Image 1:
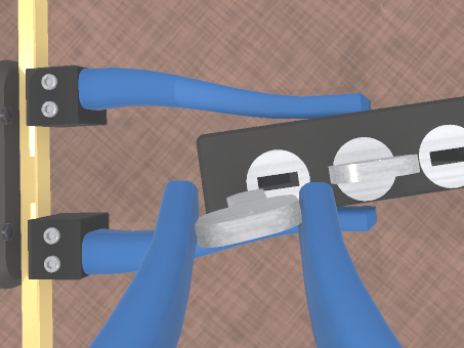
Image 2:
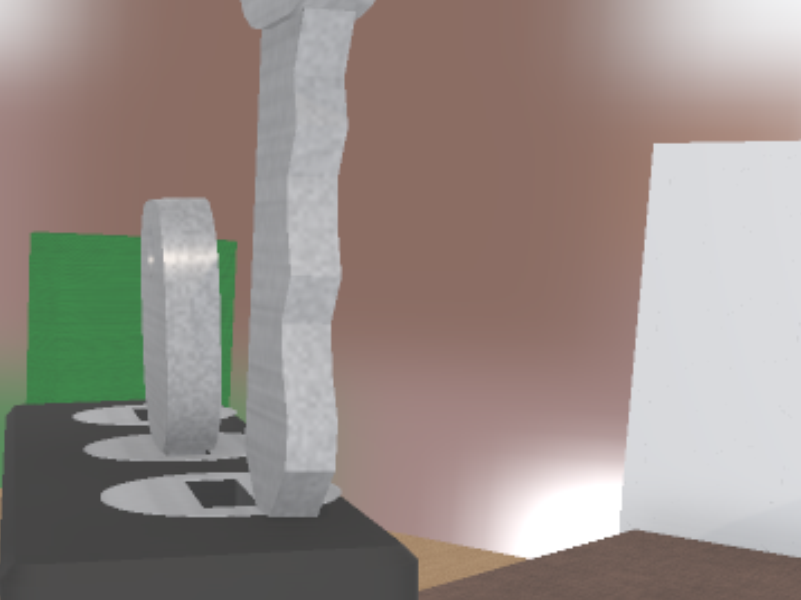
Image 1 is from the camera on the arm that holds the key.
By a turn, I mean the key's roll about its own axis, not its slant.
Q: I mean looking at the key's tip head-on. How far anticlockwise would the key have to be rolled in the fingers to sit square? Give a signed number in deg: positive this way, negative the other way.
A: +14.3

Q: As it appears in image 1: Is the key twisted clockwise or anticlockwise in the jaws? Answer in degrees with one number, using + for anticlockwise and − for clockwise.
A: +14.3
